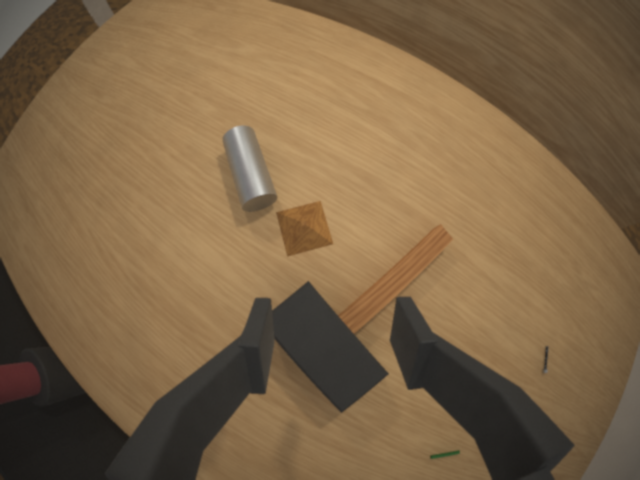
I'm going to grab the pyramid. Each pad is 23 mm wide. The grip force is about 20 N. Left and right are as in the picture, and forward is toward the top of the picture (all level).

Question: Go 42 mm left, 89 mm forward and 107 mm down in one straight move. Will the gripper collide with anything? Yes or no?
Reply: No
